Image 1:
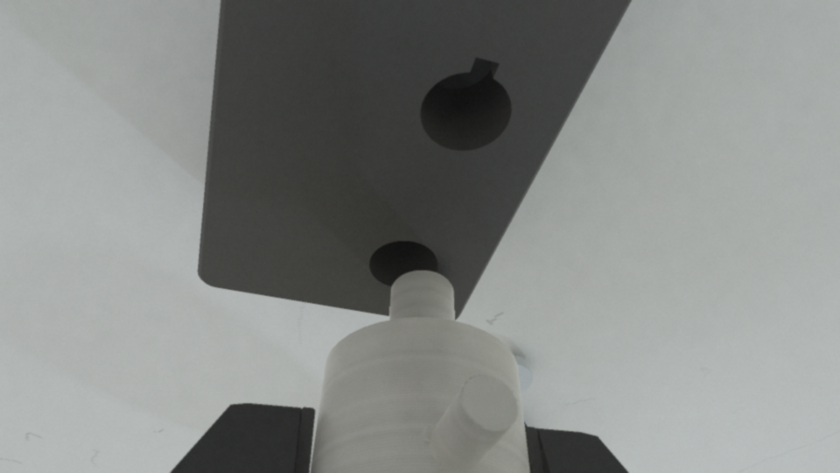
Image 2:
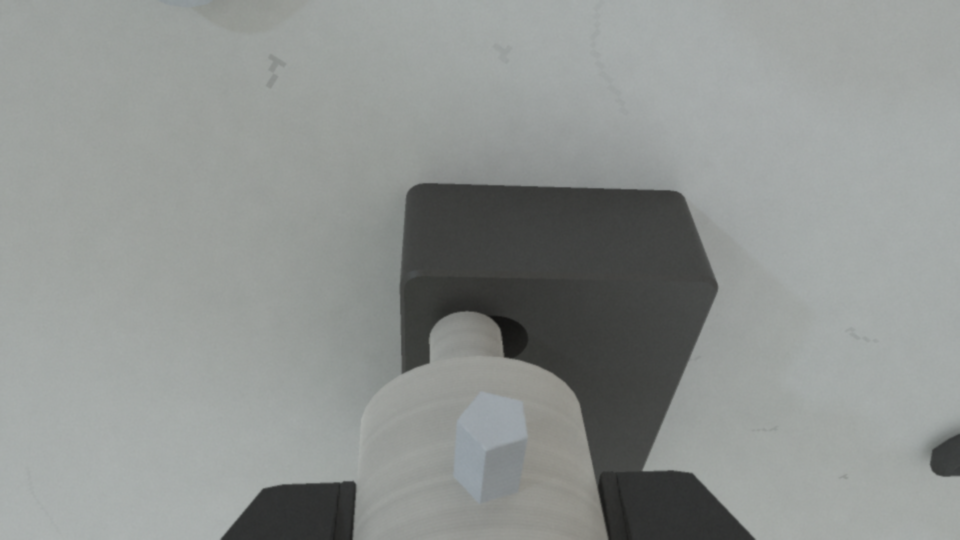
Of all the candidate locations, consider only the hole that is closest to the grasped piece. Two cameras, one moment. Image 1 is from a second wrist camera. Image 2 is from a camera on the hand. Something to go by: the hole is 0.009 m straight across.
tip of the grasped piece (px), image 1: x=422, y=290
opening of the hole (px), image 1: x=403, y=265
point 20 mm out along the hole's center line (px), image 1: x=405, y=400
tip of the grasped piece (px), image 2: x=465, y=335
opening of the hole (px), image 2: x=491, y=340
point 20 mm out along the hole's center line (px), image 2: x=499, y=492
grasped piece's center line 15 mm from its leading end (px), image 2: x=472, y=444
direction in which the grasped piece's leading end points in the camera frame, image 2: [-0.07, -0.67, 0.74]
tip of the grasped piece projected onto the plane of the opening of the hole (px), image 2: x=465, y=326
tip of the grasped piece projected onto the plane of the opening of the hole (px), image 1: x=421, y=282

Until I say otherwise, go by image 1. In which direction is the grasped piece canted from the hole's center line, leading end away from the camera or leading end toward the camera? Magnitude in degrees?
1° toward

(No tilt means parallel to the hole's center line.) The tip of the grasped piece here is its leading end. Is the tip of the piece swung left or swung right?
It's swung right.

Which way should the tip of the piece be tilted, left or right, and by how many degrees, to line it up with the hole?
Left, 3 degrees

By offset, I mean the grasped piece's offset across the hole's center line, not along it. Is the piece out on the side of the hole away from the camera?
Yes

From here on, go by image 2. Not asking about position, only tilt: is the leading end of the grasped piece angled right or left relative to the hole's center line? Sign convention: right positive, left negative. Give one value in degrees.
-2

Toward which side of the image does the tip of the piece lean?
Left
